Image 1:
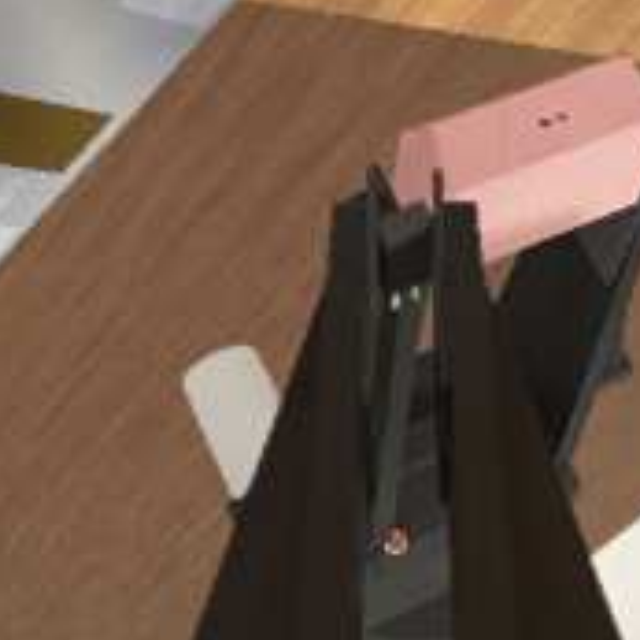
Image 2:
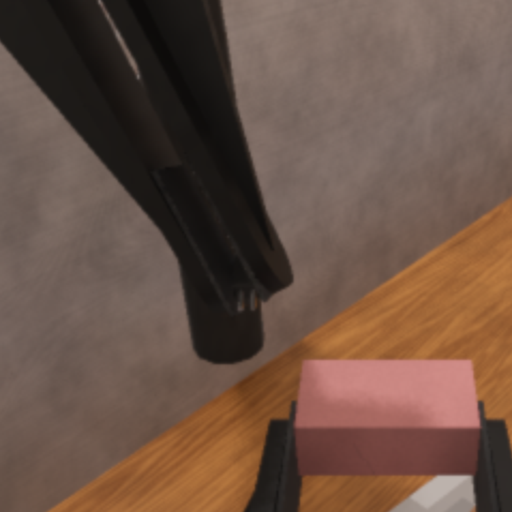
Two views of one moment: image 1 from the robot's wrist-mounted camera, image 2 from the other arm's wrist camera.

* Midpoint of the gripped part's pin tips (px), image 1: [405, 300]
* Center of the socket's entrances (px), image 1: [552, 119]
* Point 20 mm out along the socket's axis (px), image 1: [582, 27]
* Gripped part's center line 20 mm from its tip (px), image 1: [404, 225]
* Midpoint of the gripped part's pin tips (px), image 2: [246, 308]
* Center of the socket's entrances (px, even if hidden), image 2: [396, 380]
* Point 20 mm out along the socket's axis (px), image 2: [395, 328]
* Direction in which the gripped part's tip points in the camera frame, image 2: [0.10, 0.65, -0.76]
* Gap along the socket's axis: 1.8 mm
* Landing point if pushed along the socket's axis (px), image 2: [245, 313]
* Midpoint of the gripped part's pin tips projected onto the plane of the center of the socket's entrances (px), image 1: [403, 306]
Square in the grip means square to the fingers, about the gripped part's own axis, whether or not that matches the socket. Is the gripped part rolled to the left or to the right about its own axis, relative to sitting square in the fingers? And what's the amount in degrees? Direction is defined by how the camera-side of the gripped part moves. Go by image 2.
Can't tell exactly from this view: probably between 6.0° left and 29.0° right. A closer look or another angle would help.
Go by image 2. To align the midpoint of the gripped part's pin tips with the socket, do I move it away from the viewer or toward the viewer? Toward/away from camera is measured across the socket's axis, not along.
Away
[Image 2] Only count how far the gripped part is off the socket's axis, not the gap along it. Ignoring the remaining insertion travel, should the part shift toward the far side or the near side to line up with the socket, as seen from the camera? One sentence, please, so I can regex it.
It should shift toward the far side.
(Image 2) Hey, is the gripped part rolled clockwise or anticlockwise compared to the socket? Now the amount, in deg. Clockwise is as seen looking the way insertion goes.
Hard to tell from this view: probably between 31.0° clockwise and 4.0° anticlockwise. A closer look or another angle would help.
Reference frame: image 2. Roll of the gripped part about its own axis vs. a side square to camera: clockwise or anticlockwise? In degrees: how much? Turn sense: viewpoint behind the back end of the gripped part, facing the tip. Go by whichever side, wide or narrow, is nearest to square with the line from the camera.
Unclear from this view: somewhere between 18.0° clockwise and 20.0° anticlockwise. I'd look again from closer, or from another side.
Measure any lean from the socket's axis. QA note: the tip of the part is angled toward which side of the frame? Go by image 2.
Right
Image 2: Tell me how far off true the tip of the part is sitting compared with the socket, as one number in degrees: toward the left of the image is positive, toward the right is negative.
-5.6°
